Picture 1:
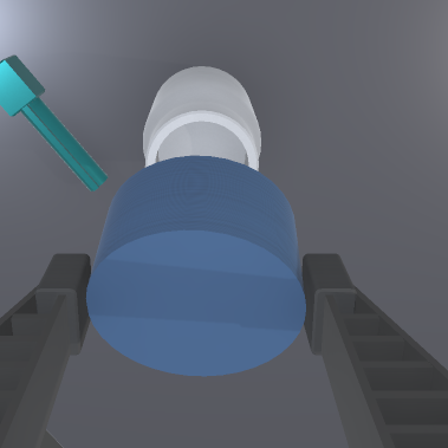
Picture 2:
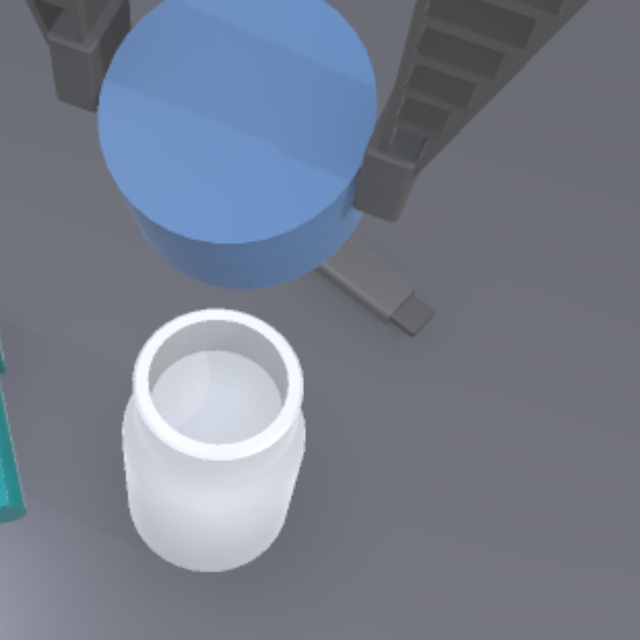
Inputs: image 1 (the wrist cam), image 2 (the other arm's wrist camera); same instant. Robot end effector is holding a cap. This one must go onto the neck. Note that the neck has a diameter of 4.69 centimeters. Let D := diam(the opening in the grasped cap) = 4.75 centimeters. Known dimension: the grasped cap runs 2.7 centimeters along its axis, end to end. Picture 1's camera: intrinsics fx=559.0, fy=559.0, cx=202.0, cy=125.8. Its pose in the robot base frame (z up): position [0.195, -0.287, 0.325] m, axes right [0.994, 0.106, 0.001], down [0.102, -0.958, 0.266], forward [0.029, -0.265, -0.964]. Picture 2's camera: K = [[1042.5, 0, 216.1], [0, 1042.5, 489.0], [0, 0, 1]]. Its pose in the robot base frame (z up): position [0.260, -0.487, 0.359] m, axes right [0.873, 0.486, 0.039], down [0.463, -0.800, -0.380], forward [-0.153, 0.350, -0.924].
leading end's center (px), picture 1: x=200, y=230
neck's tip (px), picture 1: x=201, y=166
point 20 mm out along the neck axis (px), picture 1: x=201, y=184
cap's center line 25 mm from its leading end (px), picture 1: x=195, y=304
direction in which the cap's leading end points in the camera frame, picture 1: [0.05, -0.55, 0.84]
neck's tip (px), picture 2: x=218, y=380
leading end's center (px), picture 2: x=248, y=170
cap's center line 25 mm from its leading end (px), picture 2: x=236, y=112
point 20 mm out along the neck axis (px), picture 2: x=221, y=343
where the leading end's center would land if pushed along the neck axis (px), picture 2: x=229, y=354
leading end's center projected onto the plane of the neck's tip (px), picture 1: x=201, y=146
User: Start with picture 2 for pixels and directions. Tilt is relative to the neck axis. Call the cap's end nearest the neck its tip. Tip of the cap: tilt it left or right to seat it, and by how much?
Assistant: Left by 8°
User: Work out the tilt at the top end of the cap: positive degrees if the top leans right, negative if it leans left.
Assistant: -8°
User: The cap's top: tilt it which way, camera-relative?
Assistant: Away from the camera.
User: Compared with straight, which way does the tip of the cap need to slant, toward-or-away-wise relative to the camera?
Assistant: Toward the camera
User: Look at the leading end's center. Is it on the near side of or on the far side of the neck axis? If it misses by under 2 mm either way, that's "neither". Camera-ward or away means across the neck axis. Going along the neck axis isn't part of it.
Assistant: far side
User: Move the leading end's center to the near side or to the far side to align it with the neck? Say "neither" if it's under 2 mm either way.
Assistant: near side
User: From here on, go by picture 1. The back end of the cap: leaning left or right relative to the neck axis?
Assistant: left
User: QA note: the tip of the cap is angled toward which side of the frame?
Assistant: Right
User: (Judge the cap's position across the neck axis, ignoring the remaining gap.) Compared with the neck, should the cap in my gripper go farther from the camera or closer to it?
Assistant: It should go farther from the camera.
